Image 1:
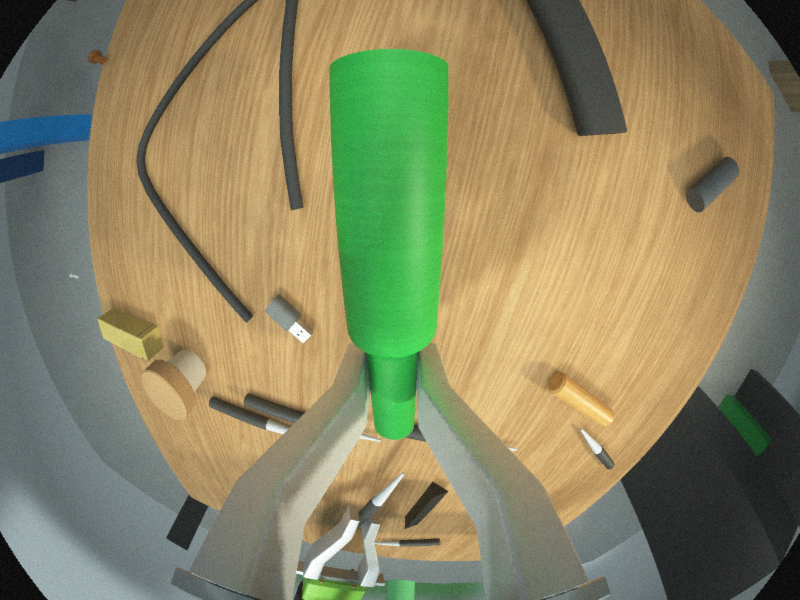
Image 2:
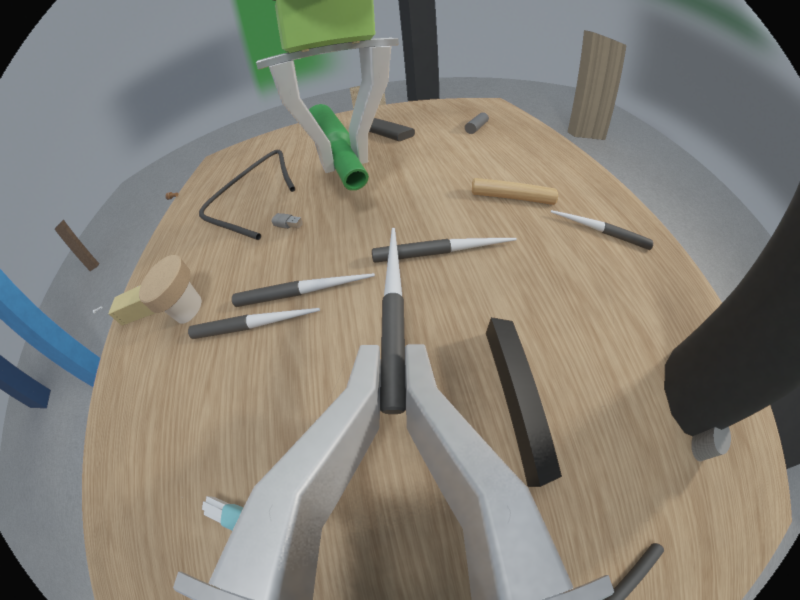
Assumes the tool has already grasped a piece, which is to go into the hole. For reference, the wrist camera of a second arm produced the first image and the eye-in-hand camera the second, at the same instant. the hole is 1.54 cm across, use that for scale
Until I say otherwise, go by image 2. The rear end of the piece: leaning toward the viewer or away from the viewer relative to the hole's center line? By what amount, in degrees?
toward, 13°

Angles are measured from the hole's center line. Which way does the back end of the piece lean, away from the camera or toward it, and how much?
Toward the camera, 13 degrees.

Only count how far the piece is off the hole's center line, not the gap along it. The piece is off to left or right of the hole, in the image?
Right

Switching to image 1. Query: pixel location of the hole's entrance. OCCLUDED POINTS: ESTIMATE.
[394, 423]

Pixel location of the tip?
[403, 473]

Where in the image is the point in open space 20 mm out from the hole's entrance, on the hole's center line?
[394, 443]

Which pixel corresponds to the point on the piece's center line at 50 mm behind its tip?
[378, 500]

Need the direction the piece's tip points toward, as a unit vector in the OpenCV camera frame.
[0.38, -0.83, -0.41]

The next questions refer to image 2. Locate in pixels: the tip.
[393, 228]

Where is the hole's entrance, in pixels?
[356, 179]

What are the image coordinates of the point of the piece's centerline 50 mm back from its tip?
[393, 294]

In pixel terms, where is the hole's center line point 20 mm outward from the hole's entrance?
[364, 194]

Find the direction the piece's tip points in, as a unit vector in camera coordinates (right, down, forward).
[-0.01, -0.82, 0.57]

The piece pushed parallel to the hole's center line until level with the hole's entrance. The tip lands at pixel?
[362, 178]

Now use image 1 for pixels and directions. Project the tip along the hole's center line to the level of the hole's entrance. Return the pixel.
[404, 424]

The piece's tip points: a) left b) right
b
